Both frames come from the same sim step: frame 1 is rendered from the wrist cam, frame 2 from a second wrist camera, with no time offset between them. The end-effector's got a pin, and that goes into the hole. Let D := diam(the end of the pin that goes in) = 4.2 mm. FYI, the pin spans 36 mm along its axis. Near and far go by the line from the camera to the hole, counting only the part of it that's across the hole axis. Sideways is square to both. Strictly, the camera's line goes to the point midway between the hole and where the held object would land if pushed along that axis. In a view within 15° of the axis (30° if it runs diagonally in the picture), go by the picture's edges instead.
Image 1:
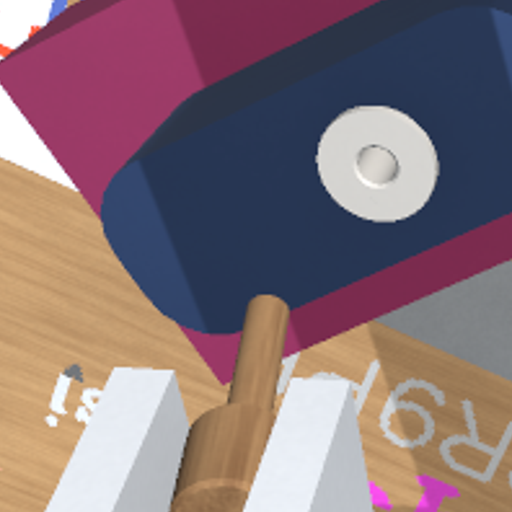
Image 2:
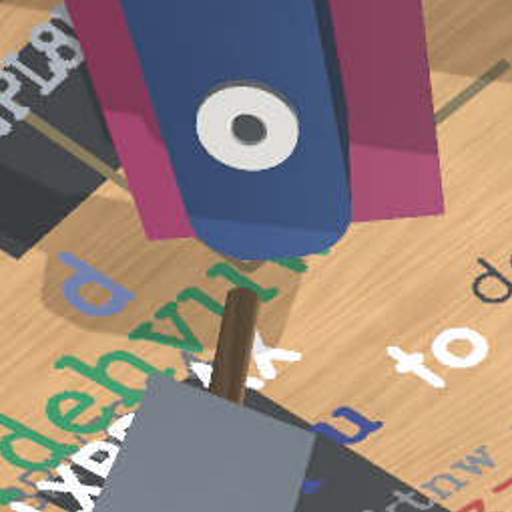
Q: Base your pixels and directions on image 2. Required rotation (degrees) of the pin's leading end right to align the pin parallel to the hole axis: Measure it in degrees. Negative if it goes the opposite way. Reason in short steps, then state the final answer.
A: Leading end at [244, 295]
10 mm back along its center line: [232, 357]
If it were straight, that would be at [242, 351]
The difference has a component of 9.1 px left
At about 8.57 px/mm, that's 9.1 / 8.57 = 1.1 mm
Its rear end leans asin(1.1 / 10) = 6° that way, so its leading end points right
Answer: -6
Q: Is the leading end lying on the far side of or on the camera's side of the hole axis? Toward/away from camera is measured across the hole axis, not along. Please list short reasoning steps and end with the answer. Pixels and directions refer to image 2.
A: Image 2: leading end at [244, 295], hole at [247, 129]
Image 1: leading end at [268, 309], hole at [376, 167]
Let g be the gap along the axis, d the offset away from image 2's camera, and s the offset to the right in image 2
s ≈ 0.6 mm
In image 2 it looks 20.1 mm out along the axis: 0.58 g + 0.82 d = 20.1
In image 1 it looks 18.1 mm out along the axis: 0.44 g - 0.64 d - 0.63 s = 18.1
Solving: g = 38.3 mm, d = -2.6 mm
Answer: camera's side
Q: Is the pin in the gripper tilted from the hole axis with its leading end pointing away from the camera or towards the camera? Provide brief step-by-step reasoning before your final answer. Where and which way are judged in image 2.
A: If it were straight, the pin would be seen about 42° from end-on
It's seen about 51° from end-on
Its rear end leans 51 - 42 = 9° away from the camera, so its leading end points towards the camera
Answer: towards
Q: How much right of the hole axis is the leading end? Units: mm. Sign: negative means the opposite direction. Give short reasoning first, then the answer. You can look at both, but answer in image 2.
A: Leading end at [244, 295], hole at [247, 129]
Gap along the axis ≈ 38.3 mm
Pushed straight in, it lands at [252, 116]
Its miss has a component of 4.3 px right
Scale that way ≈ 7.18 px/mm
Offset = 4.3 / 7.18 = 0.6 mm
Answer: 0.6
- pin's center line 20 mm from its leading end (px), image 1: [247, 422]
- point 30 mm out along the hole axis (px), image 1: [313, 275]
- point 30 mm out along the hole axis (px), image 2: [241, 265]
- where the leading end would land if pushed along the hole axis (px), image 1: [356, 165]
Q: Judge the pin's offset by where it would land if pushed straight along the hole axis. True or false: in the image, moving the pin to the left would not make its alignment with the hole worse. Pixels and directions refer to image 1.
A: False
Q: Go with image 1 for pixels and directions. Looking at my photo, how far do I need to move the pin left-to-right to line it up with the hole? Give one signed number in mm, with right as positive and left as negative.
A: +2.1 mm
